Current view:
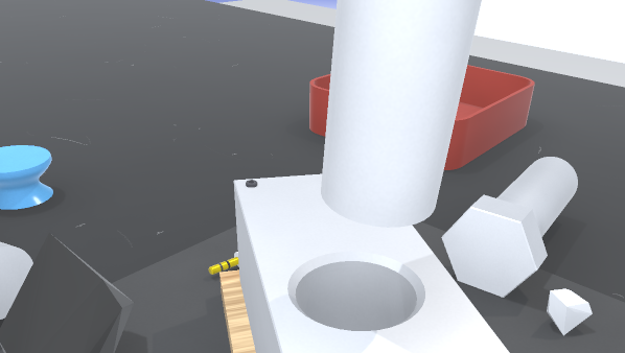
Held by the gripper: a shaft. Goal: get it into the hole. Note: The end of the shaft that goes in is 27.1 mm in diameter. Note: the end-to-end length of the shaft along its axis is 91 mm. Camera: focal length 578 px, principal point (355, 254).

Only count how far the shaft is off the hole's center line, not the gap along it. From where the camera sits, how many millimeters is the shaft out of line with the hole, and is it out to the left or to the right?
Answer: 3.6 mm, to the right

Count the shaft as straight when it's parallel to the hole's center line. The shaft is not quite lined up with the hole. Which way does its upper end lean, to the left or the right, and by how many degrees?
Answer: To the right, 3°

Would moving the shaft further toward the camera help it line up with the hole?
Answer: No

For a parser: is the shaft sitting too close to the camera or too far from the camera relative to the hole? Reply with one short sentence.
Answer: It is too close to the camera.

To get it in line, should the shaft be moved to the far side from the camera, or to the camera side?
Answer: To the far side from the camera, 0.8 mm.

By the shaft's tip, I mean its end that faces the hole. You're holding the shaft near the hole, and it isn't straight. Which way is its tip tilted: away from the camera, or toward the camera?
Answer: away

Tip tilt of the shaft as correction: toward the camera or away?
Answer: As correction, the tip should be tilted 4° toward the camera.
